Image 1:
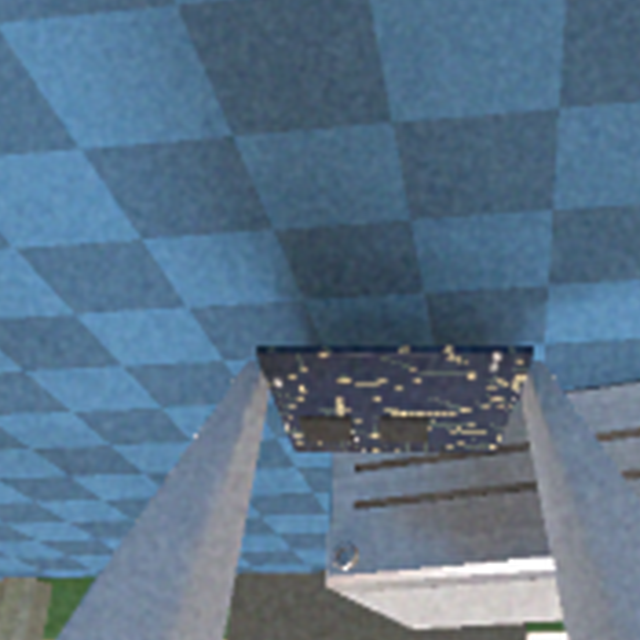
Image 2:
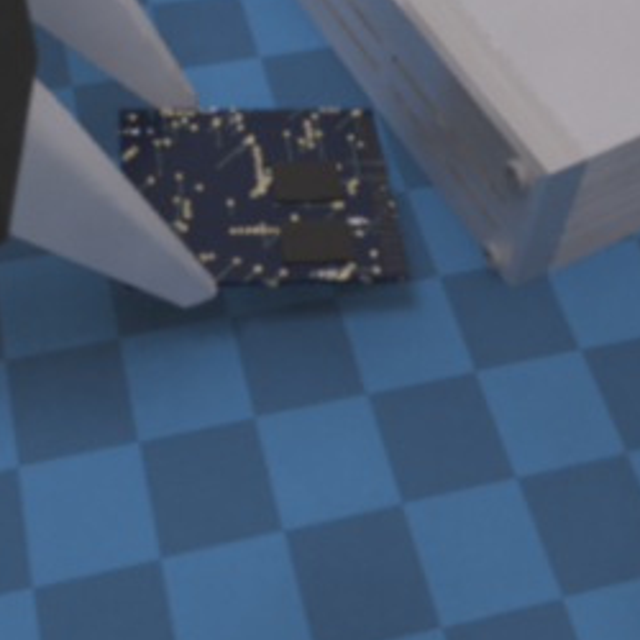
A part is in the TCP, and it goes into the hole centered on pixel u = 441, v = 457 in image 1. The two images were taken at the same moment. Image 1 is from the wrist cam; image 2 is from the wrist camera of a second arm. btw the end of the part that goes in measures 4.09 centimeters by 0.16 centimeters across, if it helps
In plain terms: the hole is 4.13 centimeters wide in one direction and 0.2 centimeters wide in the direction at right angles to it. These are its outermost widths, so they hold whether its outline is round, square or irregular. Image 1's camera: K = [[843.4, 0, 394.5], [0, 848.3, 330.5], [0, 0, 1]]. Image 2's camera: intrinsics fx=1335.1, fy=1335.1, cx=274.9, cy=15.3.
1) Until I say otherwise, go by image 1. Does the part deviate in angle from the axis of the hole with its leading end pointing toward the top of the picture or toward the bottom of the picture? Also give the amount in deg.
5 deg up
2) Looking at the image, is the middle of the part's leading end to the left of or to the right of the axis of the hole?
left
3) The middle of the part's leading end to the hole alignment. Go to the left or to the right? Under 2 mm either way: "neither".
right
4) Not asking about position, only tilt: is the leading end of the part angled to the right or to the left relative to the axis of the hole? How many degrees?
21 deg left
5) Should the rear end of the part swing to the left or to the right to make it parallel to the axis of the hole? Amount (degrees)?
21 deg left
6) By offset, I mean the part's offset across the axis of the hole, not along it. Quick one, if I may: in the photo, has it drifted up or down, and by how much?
Down, 2.7 mm
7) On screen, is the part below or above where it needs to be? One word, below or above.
below
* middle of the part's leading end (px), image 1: [394, 447]
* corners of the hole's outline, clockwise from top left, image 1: [354, 464], [534, 441], [534, 450], [354, 472]
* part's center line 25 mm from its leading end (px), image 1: [394, 408]
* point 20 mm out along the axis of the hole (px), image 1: [409, 424]
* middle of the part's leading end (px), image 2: [389, 190]
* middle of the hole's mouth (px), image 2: [441, 154]
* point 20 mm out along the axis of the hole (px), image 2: [356, 189]
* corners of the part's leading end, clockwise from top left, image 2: [373, 109], [409, 276], [407, 280], [371, 114]
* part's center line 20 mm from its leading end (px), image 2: [289, 192]
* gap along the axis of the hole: 0.0156 m
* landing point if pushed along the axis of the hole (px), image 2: [455, 163]
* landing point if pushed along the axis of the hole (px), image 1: [420, 472]
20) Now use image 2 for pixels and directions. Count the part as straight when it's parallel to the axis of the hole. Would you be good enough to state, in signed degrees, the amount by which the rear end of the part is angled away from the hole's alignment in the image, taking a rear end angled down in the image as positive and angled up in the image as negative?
-21°
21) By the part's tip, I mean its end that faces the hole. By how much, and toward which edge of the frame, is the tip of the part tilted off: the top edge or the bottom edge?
21° toward the bottom edge
